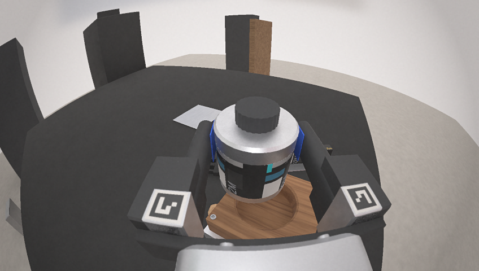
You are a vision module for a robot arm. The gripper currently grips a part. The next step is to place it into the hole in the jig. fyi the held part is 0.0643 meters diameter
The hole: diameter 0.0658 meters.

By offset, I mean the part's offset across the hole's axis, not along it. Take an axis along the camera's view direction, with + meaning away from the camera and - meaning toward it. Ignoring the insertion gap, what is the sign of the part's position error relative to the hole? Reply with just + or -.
+
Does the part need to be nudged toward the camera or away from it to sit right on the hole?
Toward it
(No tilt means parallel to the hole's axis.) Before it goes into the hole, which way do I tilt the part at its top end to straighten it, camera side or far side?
Far side
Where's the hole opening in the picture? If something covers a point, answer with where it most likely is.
(266, 200)
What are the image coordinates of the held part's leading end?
(252, 176)
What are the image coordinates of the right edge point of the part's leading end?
(282, 179)
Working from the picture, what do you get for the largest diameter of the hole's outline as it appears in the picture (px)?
61 px
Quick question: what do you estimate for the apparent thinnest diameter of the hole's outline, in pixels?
50 px
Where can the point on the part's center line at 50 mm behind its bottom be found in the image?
(255, 137)
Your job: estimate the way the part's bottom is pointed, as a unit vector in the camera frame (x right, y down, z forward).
[0.00, 0.78, 0.63]
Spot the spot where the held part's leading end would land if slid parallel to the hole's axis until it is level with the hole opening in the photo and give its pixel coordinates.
(251, 191)
